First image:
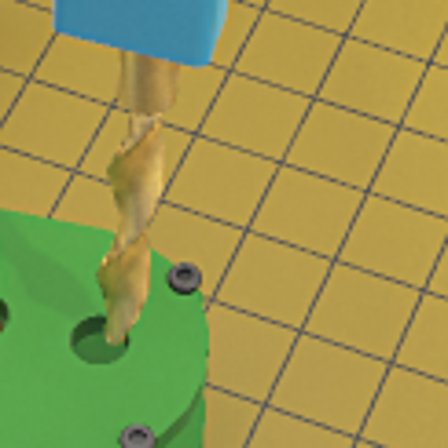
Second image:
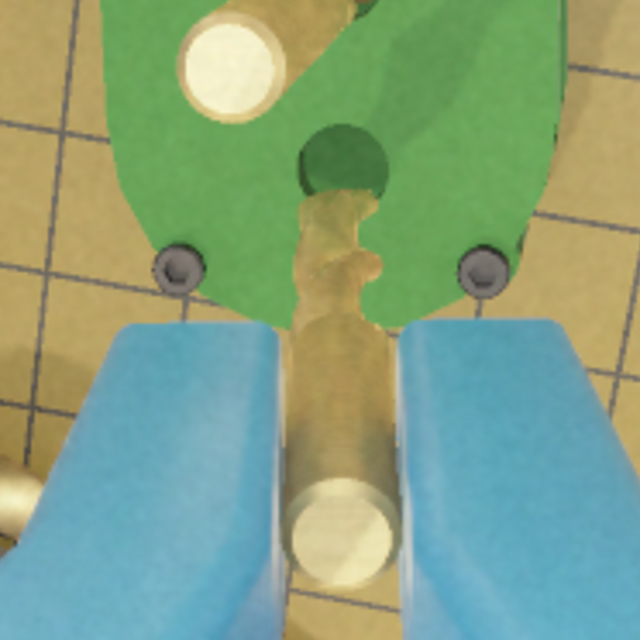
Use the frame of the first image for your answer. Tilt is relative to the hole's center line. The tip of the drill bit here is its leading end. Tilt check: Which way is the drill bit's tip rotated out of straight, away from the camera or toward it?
The tip is rotated 6° toward the camera.

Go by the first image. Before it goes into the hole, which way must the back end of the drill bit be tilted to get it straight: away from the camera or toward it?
The back end must be tilted 6° toward the camera.

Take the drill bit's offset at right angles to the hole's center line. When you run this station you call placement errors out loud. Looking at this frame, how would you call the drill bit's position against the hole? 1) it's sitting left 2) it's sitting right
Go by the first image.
2

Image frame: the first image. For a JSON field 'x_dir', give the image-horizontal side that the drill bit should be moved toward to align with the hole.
left

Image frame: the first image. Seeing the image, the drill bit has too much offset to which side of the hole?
The right

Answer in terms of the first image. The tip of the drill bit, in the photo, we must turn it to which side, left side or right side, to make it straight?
right

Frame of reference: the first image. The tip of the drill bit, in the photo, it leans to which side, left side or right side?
left

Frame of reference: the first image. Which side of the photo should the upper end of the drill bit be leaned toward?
The left.
